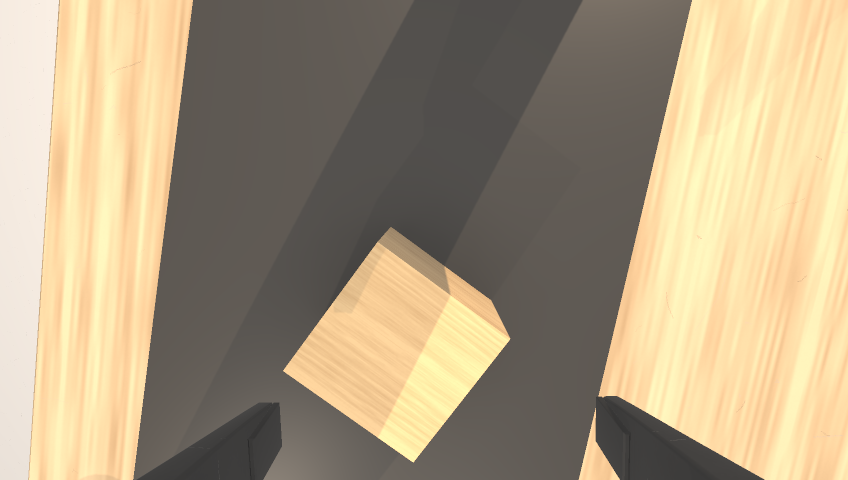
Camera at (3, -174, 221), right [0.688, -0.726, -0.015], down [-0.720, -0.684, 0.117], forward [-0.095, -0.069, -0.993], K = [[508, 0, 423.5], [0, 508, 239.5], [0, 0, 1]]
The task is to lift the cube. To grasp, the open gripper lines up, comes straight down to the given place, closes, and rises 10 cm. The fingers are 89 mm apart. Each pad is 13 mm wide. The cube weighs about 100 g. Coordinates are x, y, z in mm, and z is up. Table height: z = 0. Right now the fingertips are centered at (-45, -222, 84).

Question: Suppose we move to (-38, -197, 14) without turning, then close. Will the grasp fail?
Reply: No.

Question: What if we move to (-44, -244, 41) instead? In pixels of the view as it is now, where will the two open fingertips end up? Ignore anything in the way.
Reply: (361, 407) and (602, 403)

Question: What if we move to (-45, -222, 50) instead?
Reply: (309, 378) and (564, 373)

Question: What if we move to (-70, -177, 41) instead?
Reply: (179, 336) and (421, 331)

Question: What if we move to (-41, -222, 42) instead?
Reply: (322, 361) and (566, 356)

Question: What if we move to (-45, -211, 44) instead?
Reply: (292, 353) and (539, 348)
